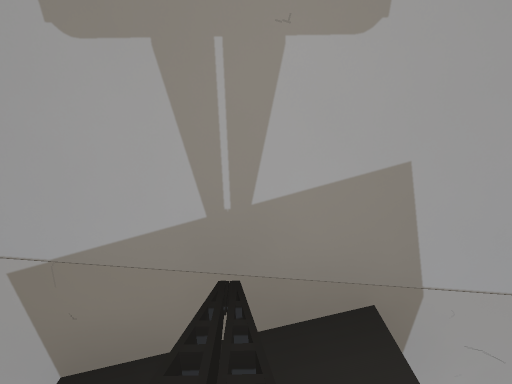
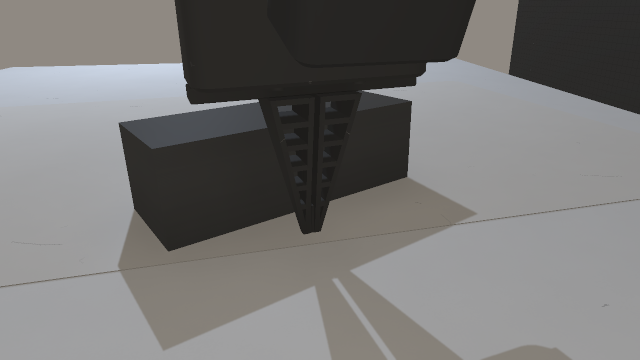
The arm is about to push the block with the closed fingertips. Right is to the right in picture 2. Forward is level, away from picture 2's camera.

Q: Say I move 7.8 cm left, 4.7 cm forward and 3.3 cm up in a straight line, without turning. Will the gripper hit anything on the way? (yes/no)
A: yes
